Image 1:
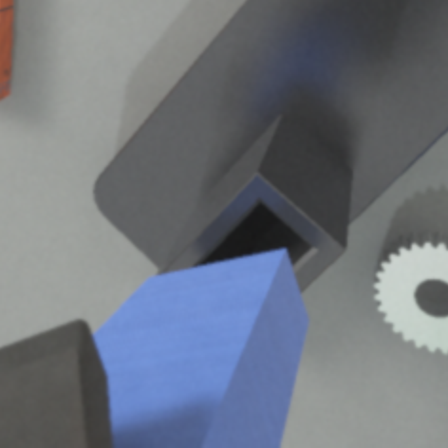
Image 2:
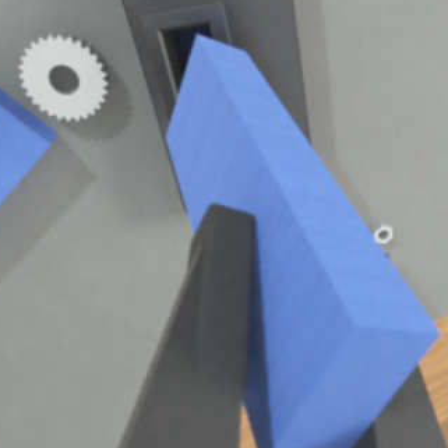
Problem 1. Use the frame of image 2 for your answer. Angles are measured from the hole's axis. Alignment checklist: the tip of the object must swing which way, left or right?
right
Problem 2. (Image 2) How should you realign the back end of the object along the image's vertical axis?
Tilt it up
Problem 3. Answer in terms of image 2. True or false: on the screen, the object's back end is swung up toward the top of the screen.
False
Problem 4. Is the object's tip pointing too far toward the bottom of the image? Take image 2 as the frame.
No
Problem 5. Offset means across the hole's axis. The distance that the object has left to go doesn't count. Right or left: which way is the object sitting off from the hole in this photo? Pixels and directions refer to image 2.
right
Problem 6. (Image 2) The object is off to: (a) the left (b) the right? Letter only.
b
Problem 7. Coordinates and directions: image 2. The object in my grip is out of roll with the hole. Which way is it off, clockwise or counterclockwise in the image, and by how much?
Clockwise, by 31°.
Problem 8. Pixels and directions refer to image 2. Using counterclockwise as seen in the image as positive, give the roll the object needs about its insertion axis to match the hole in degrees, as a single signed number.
31
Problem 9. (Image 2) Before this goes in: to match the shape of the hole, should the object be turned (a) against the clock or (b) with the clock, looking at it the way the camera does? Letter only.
a
